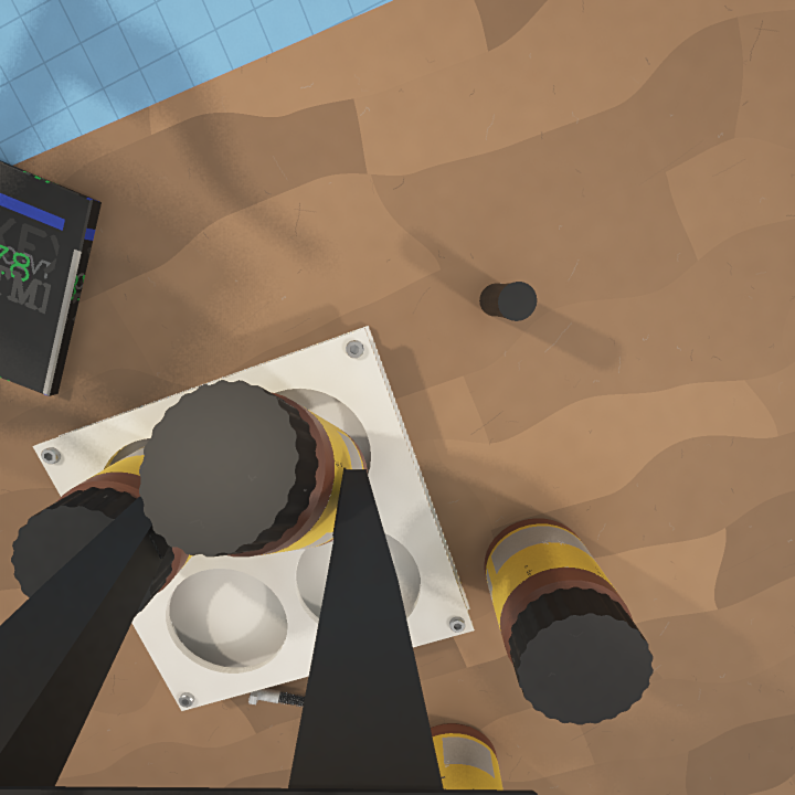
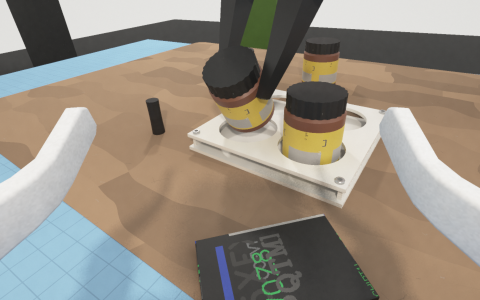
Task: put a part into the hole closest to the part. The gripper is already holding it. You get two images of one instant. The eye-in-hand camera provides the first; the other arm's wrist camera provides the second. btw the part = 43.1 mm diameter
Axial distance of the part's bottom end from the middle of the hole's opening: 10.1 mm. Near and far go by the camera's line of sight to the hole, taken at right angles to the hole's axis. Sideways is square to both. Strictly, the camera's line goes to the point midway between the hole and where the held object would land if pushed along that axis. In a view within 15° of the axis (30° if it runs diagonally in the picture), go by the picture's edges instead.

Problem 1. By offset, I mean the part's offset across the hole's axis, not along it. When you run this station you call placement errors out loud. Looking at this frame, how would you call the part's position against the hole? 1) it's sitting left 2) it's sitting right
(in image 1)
2
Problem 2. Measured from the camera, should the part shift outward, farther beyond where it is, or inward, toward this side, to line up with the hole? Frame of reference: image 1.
Inward
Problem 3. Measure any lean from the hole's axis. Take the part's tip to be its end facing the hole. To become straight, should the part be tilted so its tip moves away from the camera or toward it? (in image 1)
It should be tilted so its tip moves toward the camera.
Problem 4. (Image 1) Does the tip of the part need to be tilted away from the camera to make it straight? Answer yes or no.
no
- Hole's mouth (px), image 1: [303, 454]
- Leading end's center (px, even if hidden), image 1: [310, 483]
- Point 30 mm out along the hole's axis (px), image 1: [280, 490]
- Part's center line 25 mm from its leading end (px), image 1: [278, 476]
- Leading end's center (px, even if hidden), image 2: [250, 112]
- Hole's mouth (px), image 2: [248, 127]
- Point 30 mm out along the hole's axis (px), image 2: [247, 94]
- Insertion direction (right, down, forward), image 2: [0.04, 0.86, 0.52]
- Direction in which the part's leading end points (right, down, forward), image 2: [0.31, 0.51, 0.80]
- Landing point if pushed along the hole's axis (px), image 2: [250, 123]
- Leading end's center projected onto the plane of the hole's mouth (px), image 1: [316, 471]
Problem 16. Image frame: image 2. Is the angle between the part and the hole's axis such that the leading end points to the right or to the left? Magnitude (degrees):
16° right
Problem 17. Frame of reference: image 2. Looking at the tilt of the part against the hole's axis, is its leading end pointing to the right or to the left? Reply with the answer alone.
Right
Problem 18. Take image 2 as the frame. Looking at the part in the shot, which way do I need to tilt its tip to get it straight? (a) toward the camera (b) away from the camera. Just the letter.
a
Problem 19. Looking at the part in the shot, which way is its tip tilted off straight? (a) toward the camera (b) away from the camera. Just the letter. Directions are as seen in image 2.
b
